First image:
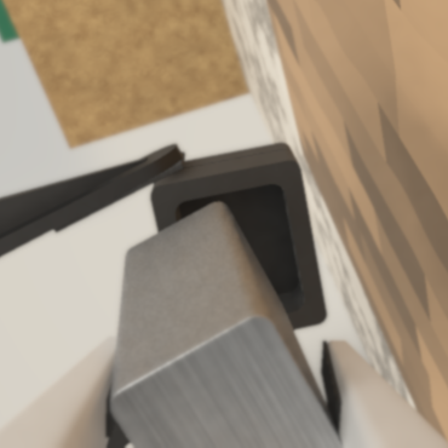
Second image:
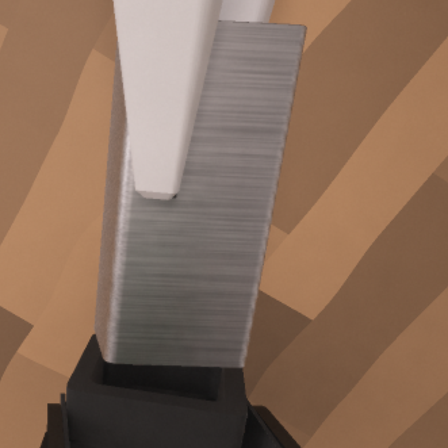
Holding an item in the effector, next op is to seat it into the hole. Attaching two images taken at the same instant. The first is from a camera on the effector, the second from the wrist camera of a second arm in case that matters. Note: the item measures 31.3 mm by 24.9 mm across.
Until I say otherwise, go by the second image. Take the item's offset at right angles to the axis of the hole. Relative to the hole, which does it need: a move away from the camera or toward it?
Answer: away

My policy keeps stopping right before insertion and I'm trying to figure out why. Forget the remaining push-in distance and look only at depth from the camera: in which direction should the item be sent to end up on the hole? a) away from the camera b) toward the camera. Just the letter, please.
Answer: a

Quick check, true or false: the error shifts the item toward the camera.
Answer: True

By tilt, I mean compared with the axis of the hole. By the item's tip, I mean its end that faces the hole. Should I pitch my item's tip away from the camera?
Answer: Yes.

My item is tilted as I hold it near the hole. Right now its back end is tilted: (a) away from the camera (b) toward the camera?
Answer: a

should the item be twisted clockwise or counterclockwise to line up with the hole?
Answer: clockwise

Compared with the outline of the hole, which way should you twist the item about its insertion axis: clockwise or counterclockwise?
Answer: Twist it clockwise.

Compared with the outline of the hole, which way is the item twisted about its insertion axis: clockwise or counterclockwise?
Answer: It's twisted counterclockwise.

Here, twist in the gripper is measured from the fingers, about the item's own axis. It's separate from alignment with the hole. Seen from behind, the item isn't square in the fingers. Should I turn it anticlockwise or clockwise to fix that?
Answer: clockwise
